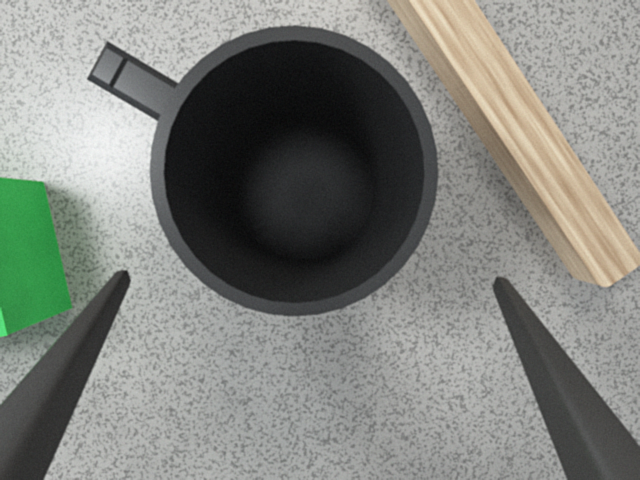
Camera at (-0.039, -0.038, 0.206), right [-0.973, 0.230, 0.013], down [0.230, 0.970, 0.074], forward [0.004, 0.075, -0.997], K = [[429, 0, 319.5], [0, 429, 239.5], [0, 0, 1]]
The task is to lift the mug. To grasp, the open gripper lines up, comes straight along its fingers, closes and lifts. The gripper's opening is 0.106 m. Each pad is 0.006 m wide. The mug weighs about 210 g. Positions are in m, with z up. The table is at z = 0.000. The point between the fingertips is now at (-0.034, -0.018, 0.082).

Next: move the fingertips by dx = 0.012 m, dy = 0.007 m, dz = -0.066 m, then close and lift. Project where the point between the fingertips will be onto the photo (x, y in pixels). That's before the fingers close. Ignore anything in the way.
(291, 274)

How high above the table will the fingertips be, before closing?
0.016 m

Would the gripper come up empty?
Yes.

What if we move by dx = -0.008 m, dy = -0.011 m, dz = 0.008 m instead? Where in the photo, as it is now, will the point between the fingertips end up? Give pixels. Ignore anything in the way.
(331, 239)

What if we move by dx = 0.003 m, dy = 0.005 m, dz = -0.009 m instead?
(308, 293)

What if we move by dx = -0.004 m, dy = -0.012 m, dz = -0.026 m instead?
(316, 232)

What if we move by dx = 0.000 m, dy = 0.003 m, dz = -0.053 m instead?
(315, 264)

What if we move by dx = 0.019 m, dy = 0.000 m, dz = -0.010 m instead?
(255, 287)

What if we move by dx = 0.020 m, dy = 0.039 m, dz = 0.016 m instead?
(273, 451)

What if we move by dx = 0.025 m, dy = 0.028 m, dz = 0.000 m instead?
(252, 389)

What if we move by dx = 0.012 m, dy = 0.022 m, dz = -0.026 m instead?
(293, 334)
